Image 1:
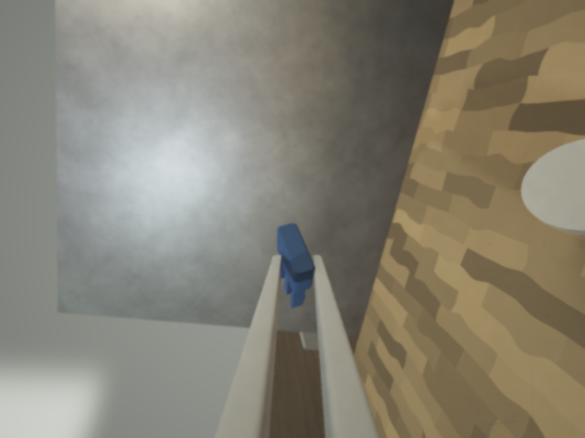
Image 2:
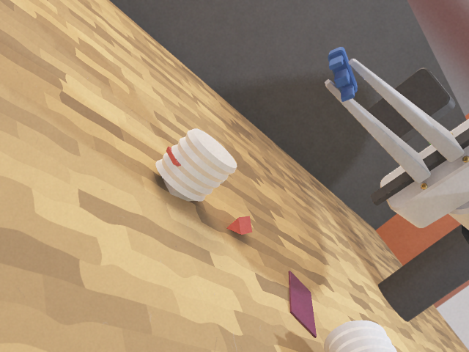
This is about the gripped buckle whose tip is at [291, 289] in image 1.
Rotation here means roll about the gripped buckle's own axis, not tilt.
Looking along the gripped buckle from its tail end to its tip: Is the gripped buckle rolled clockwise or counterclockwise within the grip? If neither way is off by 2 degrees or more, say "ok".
counterclockwise
